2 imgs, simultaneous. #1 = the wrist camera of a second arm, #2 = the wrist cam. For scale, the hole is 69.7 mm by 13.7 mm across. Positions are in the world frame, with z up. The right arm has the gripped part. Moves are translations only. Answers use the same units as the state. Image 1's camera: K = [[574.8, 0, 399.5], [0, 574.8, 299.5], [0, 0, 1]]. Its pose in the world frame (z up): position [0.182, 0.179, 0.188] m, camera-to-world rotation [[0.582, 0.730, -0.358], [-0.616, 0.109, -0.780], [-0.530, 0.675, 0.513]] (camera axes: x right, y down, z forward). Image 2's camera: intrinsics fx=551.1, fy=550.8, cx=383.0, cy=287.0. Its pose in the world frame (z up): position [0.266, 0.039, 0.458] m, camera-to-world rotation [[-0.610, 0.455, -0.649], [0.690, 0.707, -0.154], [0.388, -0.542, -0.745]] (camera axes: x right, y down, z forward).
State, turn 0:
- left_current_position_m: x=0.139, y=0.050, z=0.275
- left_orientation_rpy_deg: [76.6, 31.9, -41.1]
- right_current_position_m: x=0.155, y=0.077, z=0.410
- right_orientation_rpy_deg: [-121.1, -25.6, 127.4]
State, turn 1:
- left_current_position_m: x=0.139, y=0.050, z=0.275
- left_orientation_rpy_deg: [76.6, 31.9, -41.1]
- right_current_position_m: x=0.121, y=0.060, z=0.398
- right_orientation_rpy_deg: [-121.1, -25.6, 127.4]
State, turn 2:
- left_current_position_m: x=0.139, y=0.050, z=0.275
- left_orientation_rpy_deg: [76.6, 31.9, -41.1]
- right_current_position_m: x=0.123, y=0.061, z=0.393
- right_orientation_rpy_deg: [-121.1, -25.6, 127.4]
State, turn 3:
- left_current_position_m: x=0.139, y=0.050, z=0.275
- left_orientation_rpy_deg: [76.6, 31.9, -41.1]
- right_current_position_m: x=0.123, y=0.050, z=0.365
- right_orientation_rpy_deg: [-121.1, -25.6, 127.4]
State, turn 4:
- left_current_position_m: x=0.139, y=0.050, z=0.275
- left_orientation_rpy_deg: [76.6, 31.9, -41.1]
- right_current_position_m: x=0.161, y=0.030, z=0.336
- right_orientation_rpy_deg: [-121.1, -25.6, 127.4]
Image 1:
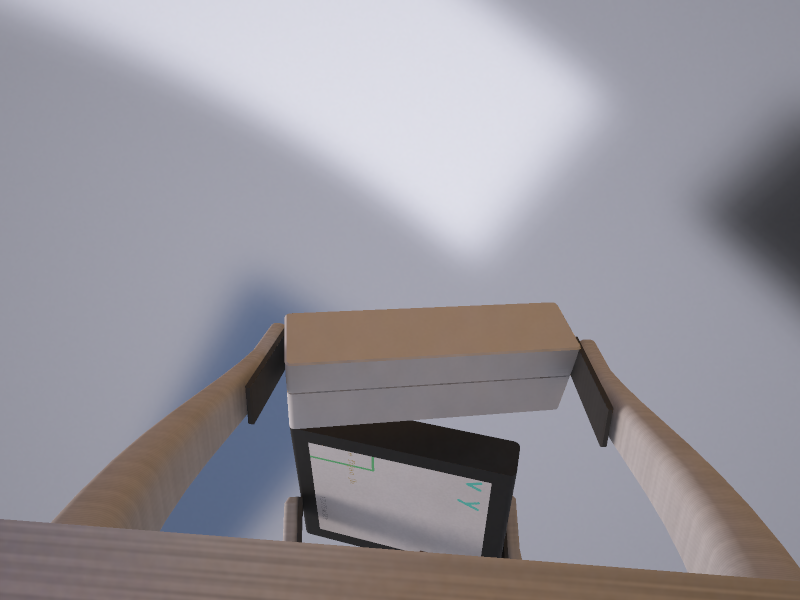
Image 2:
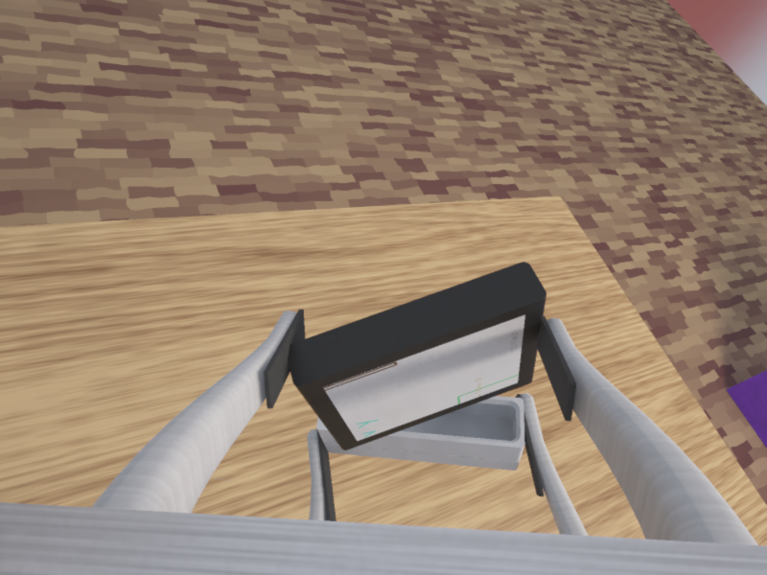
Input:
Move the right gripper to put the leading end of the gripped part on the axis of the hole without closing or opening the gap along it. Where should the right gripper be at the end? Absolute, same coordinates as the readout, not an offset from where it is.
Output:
x=0.162, y=0.025, z=0.334

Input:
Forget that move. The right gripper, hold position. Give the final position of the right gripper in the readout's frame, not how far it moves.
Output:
x=0.161, y=0.030, z=0.336
